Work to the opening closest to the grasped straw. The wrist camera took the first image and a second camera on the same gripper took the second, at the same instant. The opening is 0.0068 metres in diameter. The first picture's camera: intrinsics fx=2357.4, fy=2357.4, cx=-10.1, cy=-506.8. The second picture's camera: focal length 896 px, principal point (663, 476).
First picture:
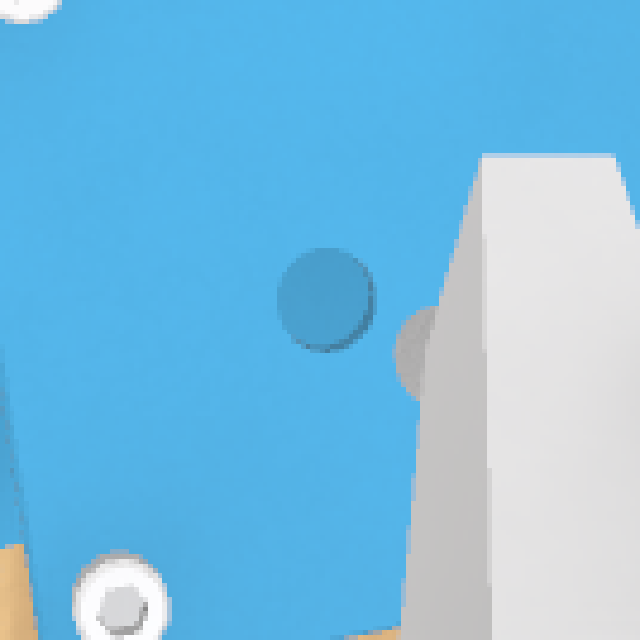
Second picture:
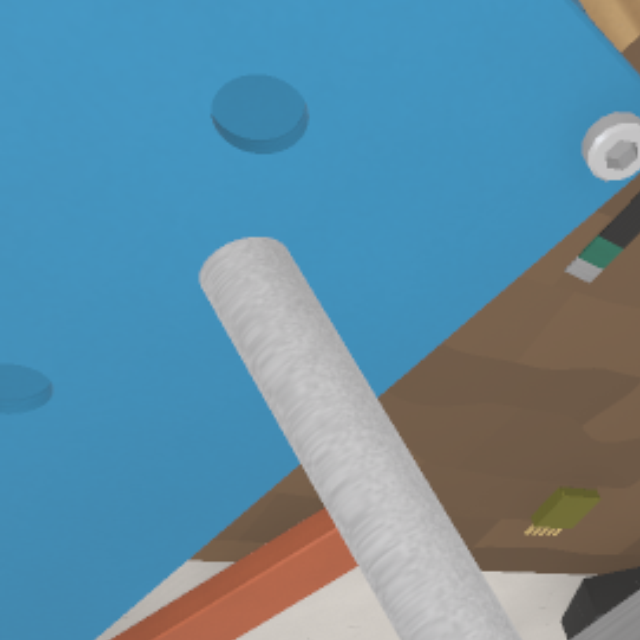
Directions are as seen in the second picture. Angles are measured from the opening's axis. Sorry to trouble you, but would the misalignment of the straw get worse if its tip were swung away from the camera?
No
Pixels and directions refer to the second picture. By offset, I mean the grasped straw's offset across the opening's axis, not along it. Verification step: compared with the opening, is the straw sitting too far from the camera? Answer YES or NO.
YES
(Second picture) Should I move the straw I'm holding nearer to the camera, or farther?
I should move it nearer.
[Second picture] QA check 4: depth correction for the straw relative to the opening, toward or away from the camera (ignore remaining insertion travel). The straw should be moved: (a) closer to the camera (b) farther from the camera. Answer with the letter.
a
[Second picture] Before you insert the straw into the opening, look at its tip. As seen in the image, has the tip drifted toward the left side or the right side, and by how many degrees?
The left side, 13 degrees
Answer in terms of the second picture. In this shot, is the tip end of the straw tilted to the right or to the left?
It's tilted to the left.
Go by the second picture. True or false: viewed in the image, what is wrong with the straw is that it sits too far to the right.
False
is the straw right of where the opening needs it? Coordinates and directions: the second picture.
no
